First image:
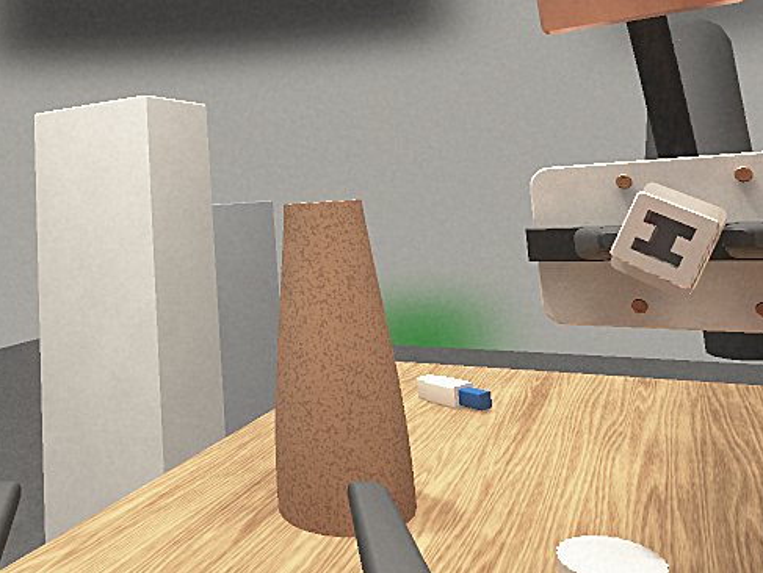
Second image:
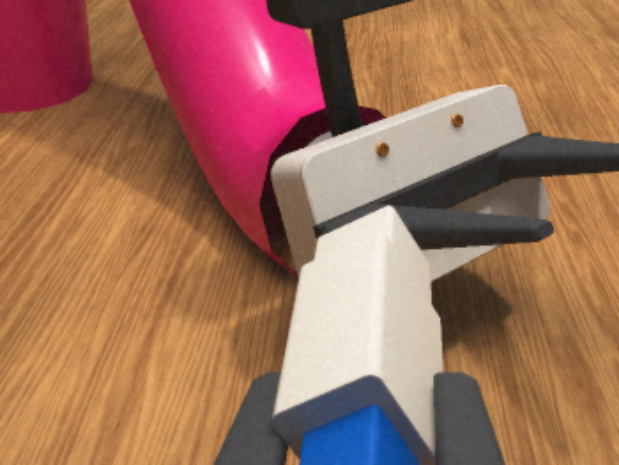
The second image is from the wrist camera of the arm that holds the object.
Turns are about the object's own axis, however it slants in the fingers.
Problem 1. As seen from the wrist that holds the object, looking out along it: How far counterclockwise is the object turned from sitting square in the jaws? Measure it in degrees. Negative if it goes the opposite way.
+28.1
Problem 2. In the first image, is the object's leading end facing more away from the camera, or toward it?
toward
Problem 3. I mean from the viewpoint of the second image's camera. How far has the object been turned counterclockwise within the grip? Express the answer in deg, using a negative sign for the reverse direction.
+28.1
